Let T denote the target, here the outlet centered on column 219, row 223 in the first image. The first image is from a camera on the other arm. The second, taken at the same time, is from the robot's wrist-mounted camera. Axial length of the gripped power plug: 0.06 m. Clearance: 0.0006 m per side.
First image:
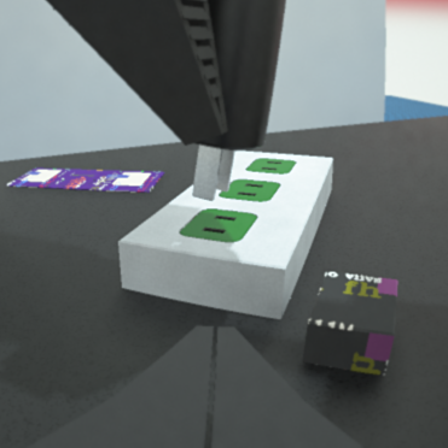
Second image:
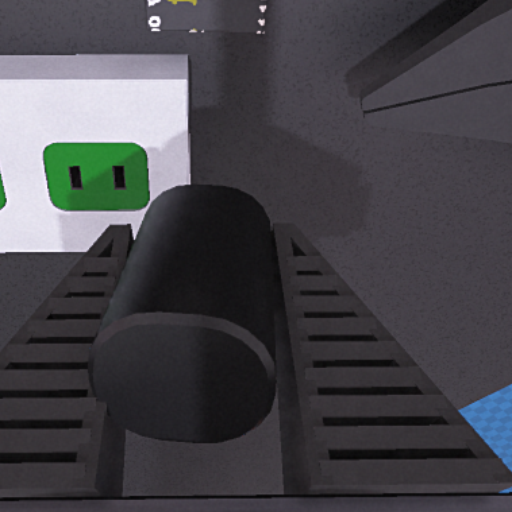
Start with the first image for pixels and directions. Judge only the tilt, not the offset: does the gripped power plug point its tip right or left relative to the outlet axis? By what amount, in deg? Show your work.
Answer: Tip at (210, 194)
50 mm back along its center line: (237, 20)
If it were straight, that would be at (206, 17)
The difference has a component of 30.2 px right
At about 3.67 px/mm, that's 30.2 / 3.67 = 8.2 mm
Its back end leans asin(8.2 / 50) = 9° that way, so its tip points left
Final answer: Left, 9 degrees

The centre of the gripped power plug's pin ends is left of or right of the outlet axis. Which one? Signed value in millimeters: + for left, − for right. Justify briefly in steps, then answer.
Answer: Tip at (210, 194), outlet at (219, 223)
Gap along the axis ≈ 23.8 mm
Pushed straight in, it lands at (210, 266)
Its miss has a component of 8.6 px left
Scale that way ≈ 2.93 px/mm
Offset = 8.6 / 2.93 = 2.9 mm
Final answer: +2.9

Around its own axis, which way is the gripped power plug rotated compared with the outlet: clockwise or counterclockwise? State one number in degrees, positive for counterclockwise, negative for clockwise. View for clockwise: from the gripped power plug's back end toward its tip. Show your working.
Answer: Across its tip, its midline runs from (200, 191) to (220, 196)
Matched to the outlet, that would run from (200, 191) to (220, 196)
So it's rolled about 0°
Final answer: 0

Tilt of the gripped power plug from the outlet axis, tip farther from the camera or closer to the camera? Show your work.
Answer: If it were straight, the gripped power plug would be seen about 71° from end-on
It's seen about 74° from end-on
Its back end leans 74 - 71 = 3° farther from the camera, so its tip points closer to the camera
Final answer: Closer

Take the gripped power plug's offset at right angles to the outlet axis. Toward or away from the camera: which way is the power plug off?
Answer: Toward the camera
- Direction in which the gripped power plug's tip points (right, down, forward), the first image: [-0.13, 0.97, 0.22]
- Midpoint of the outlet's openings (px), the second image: (97, 178)
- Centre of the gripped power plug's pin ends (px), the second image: (213, 199)
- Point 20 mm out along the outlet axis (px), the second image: (84, 219)
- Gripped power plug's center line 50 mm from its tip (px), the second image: (188, 339)
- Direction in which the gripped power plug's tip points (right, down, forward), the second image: [0.09, -0.37, 0.92]
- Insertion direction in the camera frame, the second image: [-0.01, -0.50, 0.87]
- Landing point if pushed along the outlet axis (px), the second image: (211, 151)

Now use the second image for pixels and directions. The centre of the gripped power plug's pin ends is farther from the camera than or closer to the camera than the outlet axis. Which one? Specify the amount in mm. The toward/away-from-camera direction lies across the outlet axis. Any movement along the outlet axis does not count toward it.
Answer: Closer, 14.2 mm

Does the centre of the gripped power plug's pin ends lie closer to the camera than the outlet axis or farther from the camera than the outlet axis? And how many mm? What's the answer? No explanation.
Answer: Closer, 14.2 mm
